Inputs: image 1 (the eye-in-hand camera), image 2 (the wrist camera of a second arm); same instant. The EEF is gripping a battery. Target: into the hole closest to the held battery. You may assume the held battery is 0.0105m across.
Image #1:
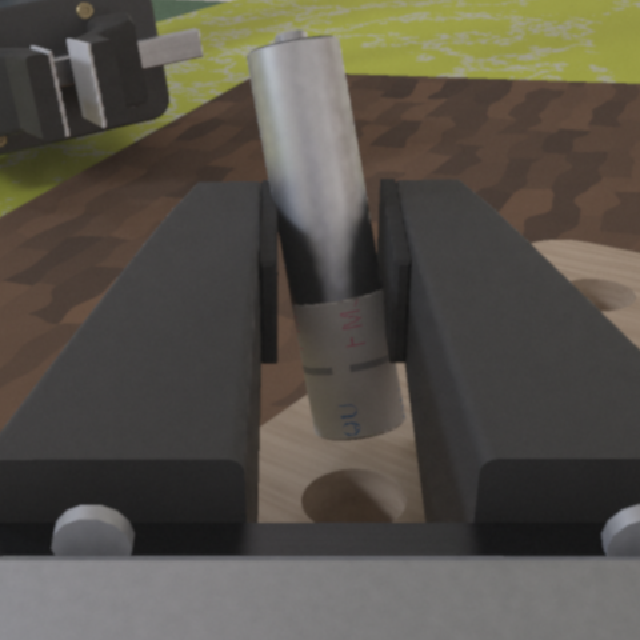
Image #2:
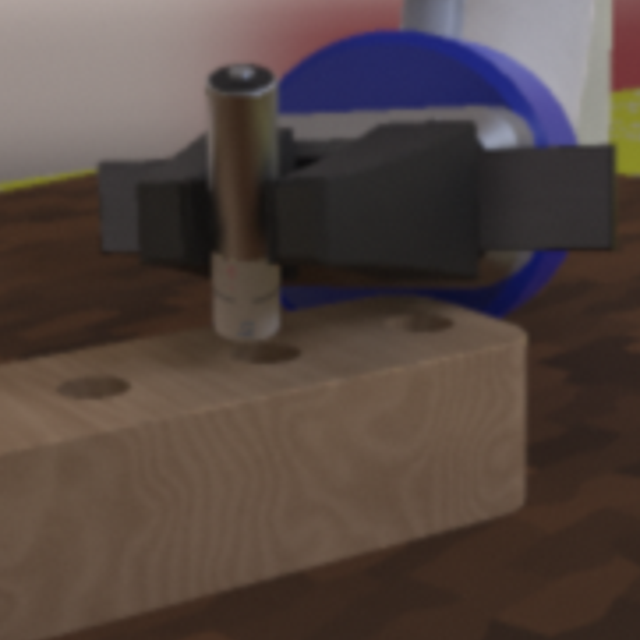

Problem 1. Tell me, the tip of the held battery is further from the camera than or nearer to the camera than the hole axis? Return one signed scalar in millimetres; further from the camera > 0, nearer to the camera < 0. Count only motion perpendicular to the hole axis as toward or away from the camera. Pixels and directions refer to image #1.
4.9
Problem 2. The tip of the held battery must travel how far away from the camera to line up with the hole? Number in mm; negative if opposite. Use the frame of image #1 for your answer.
-4.9
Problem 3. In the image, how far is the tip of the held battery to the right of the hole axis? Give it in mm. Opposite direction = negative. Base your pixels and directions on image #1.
1.2
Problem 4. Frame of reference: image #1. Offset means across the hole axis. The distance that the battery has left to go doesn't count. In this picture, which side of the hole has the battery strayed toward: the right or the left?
It has strayed toward the right.
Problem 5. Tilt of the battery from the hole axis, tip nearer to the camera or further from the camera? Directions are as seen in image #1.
nearer
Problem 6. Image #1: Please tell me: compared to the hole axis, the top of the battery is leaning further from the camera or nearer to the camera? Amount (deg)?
further, 18 degrees
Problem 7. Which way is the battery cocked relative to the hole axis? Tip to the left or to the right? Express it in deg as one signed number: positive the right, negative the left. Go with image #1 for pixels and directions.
7
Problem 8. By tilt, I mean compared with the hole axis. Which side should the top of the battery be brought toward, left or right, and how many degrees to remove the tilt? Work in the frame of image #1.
Right, 7°
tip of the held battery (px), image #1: (360, 427)
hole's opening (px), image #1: (353, 499)
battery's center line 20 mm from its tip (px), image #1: (329, 255)
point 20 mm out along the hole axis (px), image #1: (346, 340)
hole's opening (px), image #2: (265, 353)
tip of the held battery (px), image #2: (247, 324)
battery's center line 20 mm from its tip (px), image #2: (244, 218)
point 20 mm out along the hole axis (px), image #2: (262, 235)
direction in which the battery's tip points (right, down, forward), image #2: [0.07, 0.85, 0.53]
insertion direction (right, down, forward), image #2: [0.05, 0.97, 0.22]
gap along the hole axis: 6.2 mm
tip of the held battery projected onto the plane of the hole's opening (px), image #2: (248, 361)
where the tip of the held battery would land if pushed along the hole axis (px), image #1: (362, 473)
